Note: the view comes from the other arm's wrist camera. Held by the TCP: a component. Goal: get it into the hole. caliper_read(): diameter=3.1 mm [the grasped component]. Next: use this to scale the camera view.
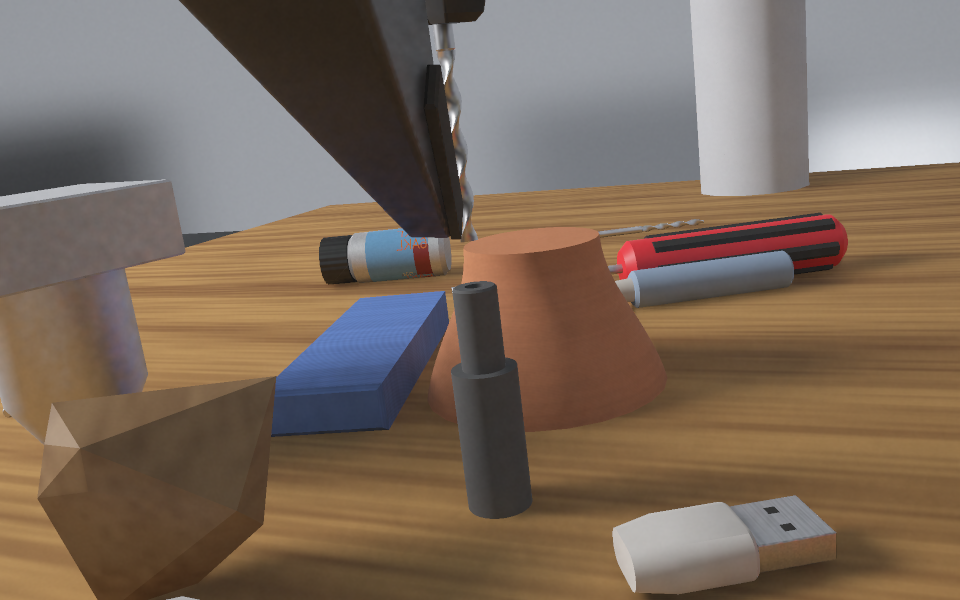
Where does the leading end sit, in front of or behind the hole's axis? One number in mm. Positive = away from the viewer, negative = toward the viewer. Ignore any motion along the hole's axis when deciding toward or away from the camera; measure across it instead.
-4
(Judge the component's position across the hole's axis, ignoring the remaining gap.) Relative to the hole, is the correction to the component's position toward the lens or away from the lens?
Away from the lens
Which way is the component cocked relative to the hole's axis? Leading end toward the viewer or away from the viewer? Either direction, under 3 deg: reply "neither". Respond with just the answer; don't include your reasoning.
neither
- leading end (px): (469, 240)
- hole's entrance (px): (474, 286)
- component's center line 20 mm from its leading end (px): (453, 117)
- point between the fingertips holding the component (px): (432, 24)
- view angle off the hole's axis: 77 deg
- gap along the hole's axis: 8 mm
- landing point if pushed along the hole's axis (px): (475, 290)
